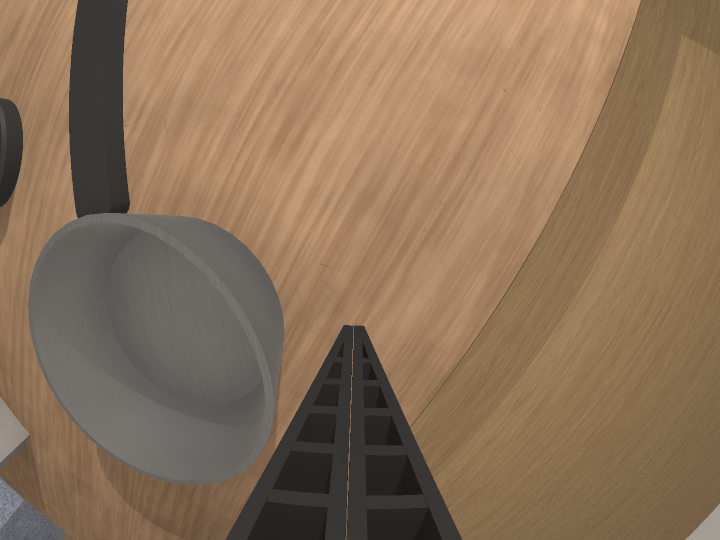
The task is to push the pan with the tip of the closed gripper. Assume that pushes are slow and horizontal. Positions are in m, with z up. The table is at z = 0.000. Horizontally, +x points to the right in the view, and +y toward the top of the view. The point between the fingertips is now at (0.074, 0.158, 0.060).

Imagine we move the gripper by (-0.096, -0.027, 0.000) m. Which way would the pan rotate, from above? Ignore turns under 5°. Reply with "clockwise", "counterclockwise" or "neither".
clockwise
